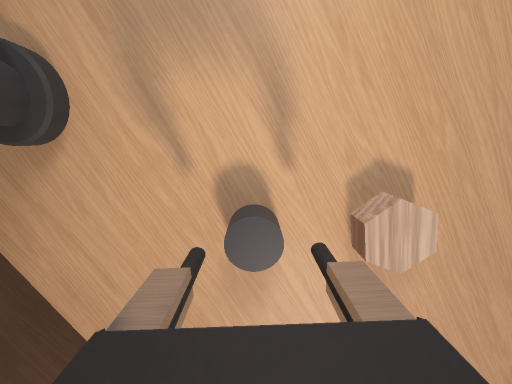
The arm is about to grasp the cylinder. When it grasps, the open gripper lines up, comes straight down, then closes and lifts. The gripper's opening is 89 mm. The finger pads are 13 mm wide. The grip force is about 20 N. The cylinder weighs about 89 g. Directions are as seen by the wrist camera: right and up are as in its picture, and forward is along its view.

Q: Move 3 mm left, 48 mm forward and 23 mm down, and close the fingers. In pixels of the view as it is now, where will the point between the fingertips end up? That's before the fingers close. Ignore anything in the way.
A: [255, 259]

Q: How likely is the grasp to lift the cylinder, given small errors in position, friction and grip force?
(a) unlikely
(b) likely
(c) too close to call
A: a
